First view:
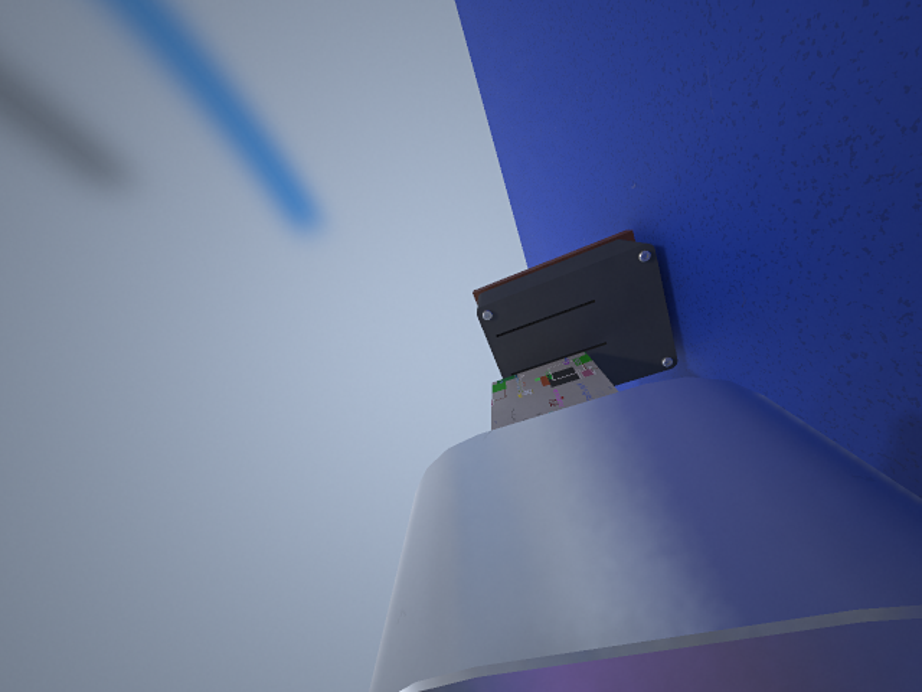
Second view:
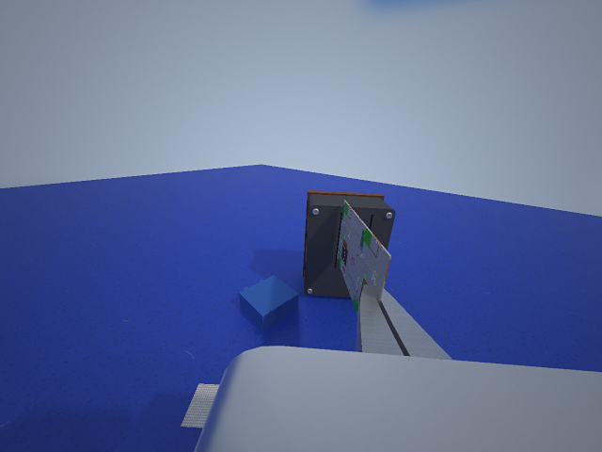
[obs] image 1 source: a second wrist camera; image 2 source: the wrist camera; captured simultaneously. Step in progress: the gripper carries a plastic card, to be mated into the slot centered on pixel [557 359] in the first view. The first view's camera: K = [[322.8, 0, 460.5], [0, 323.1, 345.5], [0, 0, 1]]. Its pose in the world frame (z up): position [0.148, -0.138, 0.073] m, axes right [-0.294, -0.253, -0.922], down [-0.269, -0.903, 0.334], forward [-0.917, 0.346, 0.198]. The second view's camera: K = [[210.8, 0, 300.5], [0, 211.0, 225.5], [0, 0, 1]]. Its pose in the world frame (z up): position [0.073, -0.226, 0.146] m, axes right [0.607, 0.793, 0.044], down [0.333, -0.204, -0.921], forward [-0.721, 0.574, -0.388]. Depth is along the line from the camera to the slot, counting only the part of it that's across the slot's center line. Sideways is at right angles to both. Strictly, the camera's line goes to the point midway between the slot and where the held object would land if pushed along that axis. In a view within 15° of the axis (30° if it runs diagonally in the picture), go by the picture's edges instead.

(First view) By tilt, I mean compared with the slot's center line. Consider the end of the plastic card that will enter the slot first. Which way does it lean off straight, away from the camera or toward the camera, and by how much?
Away from the camera, 4°
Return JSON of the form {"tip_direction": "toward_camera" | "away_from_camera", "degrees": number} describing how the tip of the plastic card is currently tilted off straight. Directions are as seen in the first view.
{"tip_direction": "away_from_camera", "degrees": 4}
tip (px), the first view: [537, 368]
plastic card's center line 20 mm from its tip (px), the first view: [542, 382]
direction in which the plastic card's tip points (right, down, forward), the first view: [0.09, -0.30, 0.95]
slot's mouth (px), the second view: [338, 242]
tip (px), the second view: [340, 230]
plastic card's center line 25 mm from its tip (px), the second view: [347, 244]
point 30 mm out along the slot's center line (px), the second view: [343, 260]
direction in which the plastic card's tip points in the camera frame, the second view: [-0.04, -0.39, 0.92]
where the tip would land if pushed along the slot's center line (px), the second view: [340, 229]
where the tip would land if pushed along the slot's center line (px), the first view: [536, 366]
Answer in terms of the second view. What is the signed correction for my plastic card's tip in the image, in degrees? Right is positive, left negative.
3°
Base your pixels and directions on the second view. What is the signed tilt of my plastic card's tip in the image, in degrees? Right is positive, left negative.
-3°
